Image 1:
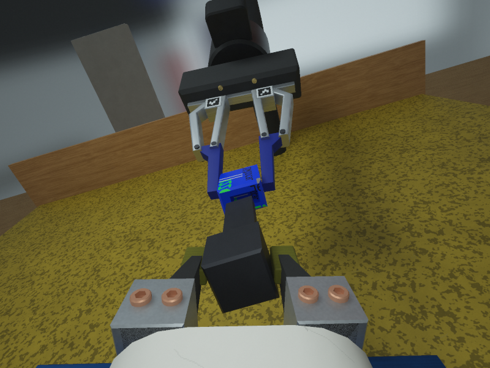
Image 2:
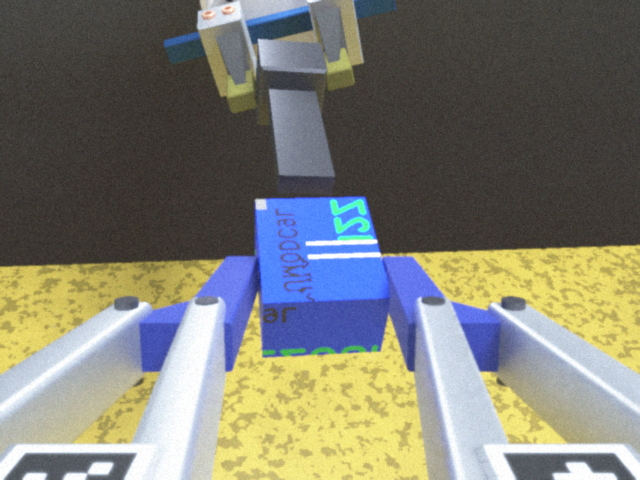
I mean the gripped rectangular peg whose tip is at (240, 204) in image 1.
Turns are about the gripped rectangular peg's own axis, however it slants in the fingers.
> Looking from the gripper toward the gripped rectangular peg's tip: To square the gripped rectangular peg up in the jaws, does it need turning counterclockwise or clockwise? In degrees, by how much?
Clockwise, 18 degrees
